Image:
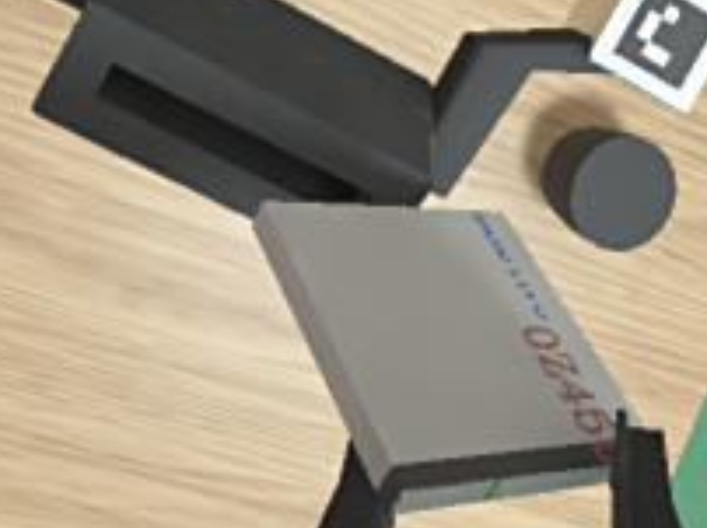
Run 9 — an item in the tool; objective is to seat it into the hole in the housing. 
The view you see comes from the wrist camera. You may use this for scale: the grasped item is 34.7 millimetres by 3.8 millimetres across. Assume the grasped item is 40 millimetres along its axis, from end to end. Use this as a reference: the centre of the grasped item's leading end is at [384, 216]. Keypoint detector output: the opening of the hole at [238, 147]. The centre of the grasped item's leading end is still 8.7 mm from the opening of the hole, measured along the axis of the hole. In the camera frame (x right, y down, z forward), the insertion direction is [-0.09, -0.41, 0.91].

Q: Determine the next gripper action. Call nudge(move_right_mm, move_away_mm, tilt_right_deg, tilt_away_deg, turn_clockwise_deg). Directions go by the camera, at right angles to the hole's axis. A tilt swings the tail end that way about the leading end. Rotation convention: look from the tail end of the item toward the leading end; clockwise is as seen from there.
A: nudge(-18.9, -2.1, -27, -14, 7)
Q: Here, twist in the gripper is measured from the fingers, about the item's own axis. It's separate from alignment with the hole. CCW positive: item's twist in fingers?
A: -28°
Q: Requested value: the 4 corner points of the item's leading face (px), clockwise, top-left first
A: [262, 200], [502, 210], [489, 231], [250, 224]
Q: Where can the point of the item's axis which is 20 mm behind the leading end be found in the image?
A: [454, 338]
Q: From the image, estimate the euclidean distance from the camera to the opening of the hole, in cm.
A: 16.5 cm
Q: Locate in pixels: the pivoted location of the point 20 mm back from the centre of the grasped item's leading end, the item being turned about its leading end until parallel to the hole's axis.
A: [380, 309]
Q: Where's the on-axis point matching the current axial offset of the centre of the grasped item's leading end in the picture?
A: [229, 179]
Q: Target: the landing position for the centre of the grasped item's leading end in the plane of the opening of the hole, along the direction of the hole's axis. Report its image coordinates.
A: [386, 183]
